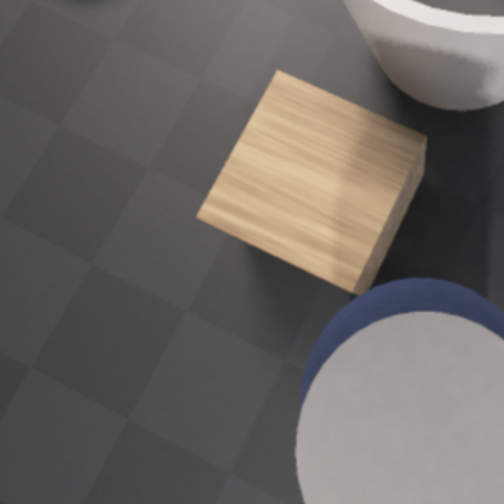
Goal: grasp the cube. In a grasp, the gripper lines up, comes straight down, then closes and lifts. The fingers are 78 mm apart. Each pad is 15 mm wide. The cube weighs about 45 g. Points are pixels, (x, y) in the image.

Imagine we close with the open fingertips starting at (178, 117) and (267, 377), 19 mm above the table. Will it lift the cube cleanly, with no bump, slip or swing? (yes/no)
no
